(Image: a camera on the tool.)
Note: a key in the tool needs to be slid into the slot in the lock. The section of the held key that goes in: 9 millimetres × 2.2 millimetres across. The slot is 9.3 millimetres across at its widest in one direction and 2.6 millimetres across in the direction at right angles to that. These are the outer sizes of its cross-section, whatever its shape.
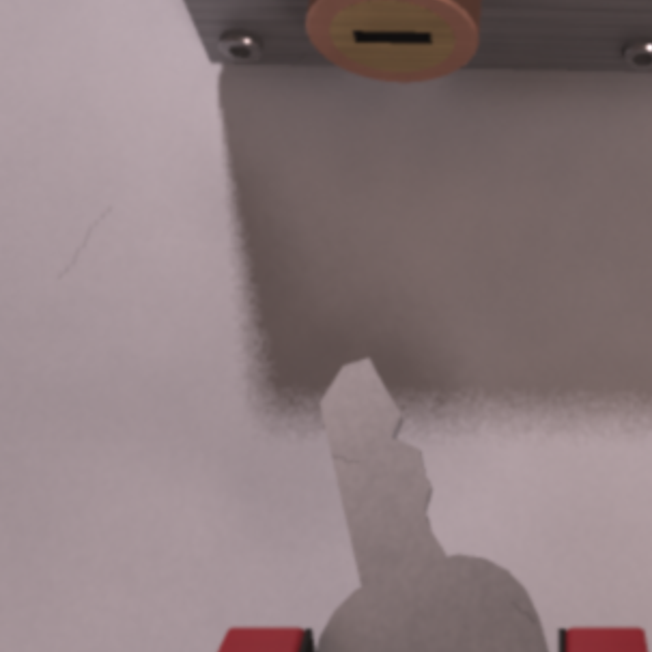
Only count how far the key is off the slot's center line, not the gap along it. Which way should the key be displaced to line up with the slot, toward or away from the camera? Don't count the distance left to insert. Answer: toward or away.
toward
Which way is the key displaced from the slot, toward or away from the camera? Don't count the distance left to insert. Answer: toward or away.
away
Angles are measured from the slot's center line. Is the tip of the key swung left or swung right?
It's swung left.
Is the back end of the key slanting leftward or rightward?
It slants rightward.
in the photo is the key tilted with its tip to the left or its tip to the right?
left
